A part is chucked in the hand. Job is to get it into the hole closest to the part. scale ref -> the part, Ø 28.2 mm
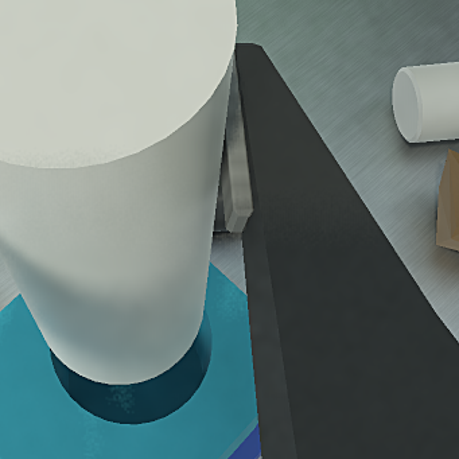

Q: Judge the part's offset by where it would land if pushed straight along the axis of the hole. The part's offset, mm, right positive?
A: -1.1 mm

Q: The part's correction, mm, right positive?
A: 1.1 mm

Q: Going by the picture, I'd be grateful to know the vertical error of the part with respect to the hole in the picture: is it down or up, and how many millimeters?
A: Up, 2.5 mm

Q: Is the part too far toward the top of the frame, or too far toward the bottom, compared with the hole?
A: Too far toward the top
